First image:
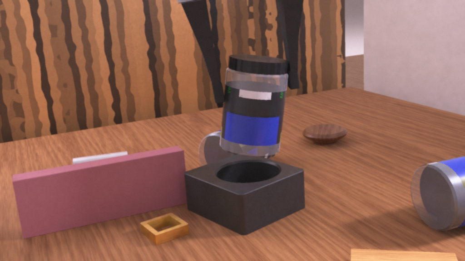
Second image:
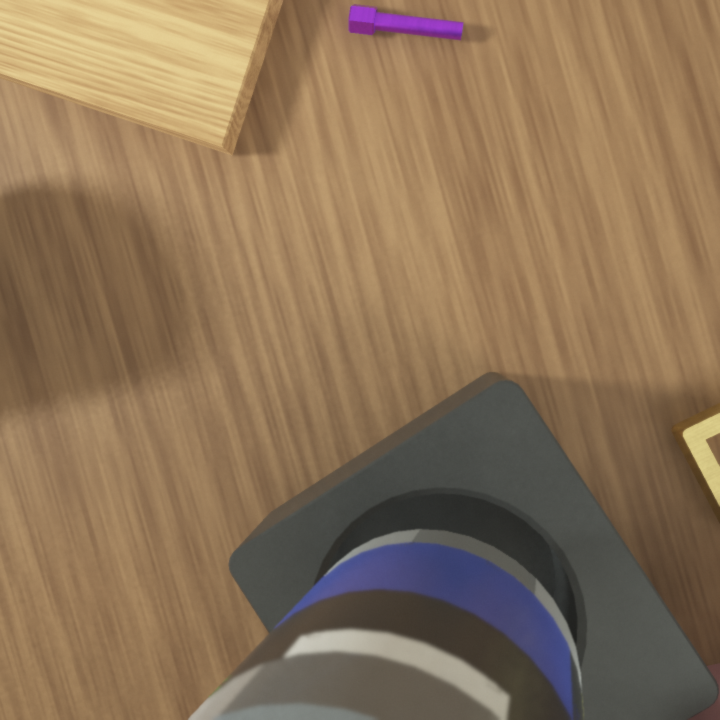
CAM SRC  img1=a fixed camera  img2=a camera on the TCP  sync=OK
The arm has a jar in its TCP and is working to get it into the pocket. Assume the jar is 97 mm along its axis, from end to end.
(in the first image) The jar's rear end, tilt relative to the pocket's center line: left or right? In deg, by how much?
9° right
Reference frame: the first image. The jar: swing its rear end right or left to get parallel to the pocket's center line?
left
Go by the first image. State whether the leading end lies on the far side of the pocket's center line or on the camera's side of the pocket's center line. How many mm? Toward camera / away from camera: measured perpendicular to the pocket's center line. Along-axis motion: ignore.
0.3 mm to the far side
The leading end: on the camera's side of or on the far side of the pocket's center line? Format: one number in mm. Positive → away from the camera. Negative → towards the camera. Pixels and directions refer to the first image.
0.3
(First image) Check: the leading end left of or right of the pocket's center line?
right
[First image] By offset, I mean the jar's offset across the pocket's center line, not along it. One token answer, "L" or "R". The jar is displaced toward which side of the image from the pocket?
R
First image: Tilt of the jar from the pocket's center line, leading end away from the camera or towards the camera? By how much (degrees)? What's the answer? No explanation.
1° towards
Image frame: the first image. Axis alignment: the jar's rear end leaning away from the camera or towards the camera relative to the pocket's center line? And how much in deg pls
1° away
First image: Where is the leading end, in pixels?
[249, 148]
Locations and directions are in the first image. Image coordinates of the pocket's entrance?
[248, 170]
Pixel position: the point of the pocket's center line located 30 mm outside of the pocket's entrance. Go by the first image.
[246, 144]
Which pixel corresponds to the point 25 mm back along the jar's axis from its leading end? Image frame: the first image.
[251, 126]
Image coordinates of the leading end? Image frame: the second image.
[434, 666]
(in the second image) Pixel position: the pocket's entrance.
[445, 624]
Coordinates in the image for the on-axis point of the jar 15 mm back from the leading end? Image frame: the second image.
[423, 697]
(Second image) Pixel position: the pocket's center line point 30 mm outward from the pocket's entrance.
[447, 677]
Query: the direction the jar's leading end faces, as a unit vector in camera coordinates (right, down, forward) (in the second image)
[0.26, -0.04, 0.97]
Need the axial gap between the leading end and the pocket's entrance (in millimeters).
24.8
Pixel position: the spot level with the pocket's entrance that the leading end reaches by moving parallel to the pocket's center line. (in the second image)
[434, 624]
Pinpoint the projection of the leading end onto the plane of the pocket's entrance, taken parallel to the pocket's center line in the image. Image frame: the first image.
[250, 170]
